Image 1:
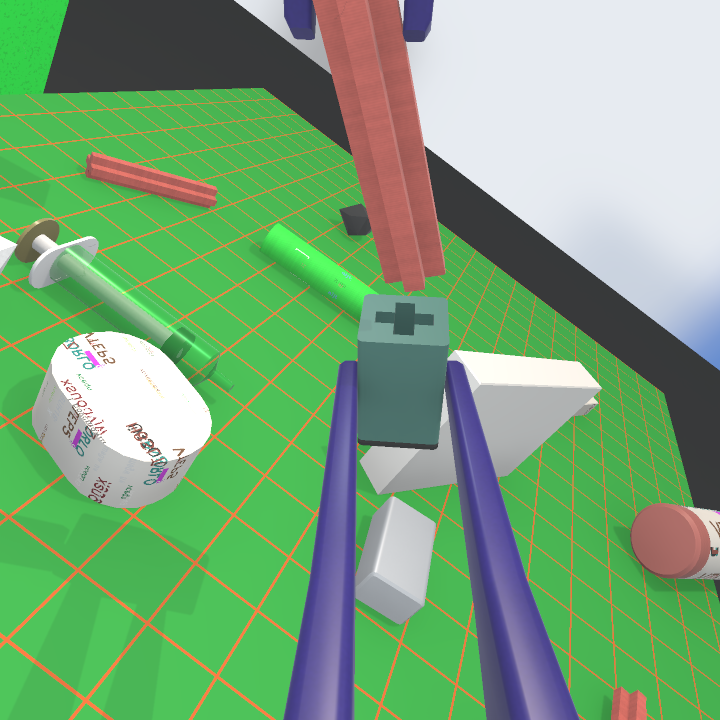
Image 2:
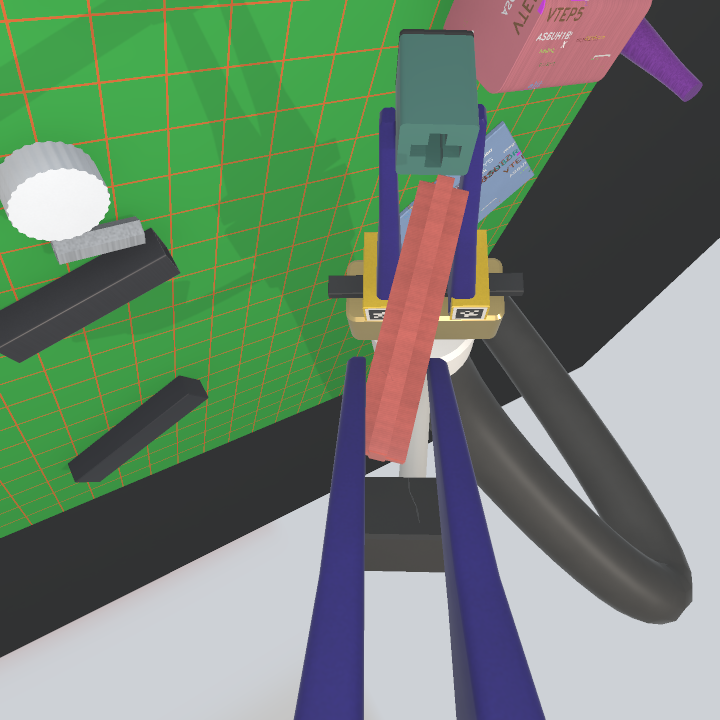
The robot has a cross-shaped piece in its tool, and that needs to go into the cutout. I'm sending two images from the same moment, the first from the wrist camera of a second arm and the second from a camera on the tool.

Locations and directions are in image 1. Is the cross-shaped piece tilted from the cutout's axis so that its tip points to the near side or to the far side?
Far side

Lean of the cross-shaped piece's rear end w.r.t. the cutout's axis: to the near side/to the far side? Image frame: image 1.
Near side

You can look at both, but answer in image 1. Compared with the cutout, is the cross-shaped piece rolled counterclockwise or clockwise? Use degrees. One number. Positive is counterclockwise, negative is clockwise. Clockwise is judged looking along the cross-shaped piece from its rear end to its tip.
0.0

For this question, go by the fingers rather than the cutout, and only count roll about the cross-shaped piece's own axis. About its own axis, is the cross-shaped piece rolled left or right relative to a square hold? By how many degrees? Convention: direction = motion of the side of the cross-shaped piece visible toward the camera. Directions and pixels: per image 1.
Right, 0.5 degrees

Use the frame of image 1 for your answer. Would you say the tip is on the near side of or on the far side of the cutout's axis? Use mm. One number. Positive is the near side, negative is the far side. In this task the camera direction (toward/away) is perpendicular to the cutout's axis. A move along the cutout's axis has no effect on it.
0.4

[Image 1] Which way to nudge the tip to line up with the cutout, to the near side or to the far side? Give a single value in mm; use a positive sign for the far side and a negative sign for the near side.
0.4

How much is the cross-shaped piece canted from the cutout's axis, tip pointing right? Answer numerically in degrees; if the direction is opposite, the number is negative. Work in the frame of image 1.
13.4

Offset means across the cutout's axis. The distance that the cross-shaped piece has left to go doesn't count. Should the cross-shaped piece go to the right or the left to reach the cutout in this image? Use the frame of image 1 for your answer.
The left

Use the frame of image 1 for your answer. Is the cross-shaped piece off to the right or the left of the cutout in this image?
The right

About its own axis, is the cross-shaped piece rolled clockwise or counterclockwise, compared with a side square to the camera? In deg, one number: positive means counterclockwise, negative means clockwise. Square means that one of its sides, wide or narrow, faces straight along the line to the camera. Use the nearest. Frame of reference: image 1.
-7.6
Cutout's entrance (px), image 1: [404, 318]
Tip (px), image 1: [415, 274]
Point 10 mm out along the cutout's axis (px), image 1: [406, 282]
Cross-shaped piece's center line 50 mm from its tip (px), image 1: [365, 42]
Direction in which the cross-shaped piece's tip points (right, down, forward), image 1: [0.23, 0.74, 0.63]
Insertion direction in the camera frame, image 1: [-0.01, 0.80, 0.60]
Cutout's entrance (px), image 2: [435, 151]
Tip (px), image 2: [443, 189]
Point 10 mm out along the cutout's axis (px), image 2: [436, 180]
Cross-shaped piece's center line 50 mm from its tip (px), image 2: [401, 358]
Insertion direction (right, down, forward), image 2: [0.02, -0.94, 0.34]
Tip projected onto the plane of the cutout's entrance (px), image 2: [442, 152]
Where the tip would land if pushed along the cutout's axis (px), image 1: [412, 319]
